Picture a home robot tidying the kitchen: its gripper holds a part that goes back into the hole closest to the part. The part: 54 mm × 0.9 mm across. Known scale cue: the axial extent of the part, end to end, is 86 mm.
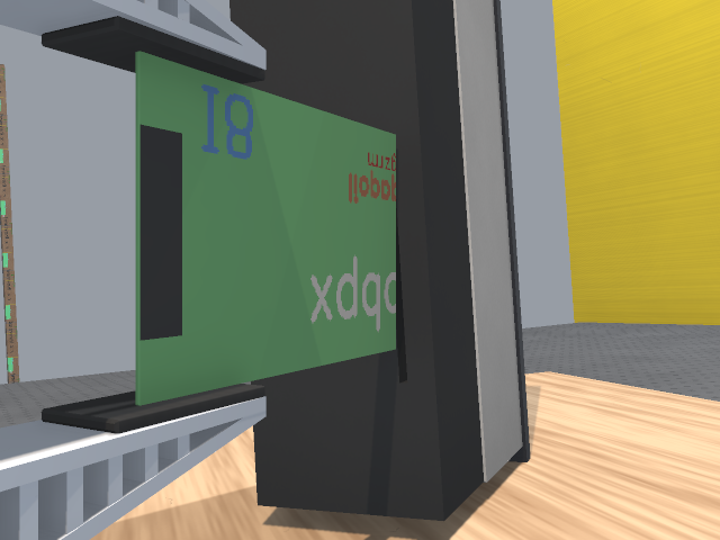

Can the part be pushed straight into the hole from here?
Not yet. Swing the part's rear end 5 degrees to the near side, pivoting on its tip. Roll it 4 degrees counterclockwise, as seen from its rear end. Shift the part 8 mm toward the bottom of the picture. Then slide it straight in.
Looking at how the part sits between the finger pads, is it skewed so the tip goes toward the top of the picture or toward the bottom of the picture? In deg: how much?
0 degrees
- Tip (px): [394, 242]
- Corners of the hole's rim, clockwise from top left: [386, 167], [394, 166], [407, 382], [399, 382]
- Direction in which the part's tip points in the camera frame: [0.50, 0.00, 0.87]
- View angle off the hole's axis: 22 degrees
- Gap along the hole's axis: 2 mm
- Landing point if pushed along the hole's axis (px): [397, 242]
